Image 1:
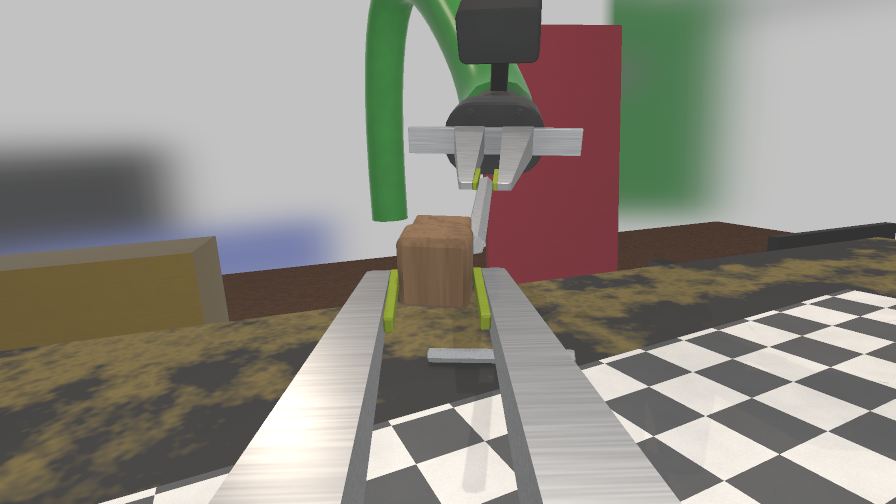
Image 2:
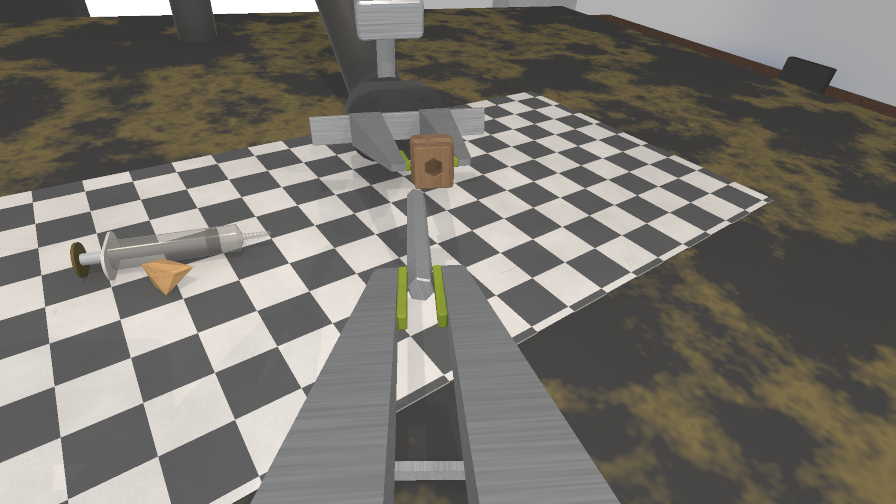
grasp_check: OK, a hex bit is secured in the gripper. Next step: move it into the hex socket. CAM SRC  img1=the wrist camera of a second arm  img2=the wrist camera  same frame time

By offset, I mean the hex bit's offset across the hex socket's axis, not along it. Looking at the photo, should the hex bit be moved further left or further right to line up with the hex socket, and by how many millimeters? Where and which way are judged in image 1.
Further left, 10 mm
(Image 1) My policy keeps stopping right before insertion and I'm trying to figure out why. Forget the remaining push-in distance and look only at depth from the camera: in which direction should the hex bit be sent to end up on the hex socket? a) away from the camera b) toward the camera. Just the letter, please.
b
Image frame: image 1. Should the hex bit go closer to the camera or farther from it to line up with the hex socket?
Closer
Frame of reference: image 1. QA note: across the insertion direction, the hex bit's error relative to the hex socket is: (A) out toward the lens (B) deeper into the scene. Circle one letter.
B
